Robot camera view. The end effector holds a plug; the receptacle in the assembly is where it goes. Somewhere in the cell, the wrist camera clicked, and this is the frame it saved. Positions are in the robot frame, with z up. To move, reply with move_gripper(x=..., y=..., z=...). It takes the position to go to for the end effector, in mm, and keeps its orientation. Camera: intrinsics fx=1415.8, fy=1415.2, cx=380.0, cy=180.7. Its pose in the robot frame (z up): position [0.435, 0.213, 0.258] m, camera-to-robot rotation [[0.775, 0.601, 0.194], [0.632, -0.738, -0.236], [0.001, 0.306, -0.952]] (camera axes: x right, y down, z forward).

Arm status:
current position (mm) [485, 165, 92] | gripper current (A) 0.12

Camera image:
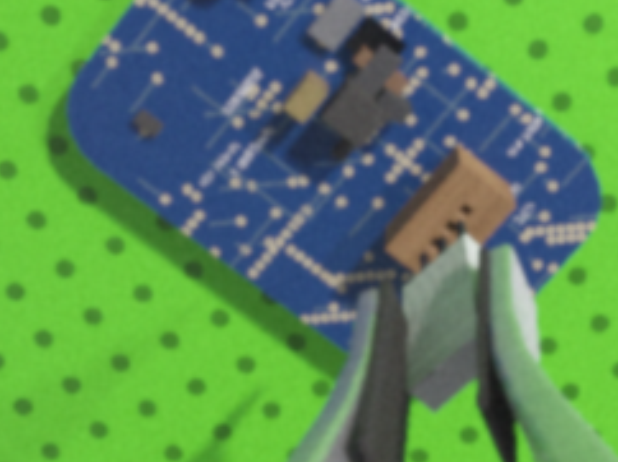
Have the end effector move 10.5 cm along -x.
move_gripper(x=380, y=165, z=92)
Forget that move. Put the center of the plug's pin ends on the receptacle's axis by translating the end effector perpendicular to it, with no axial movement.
move_gripper(x=490, y=162, z=92)
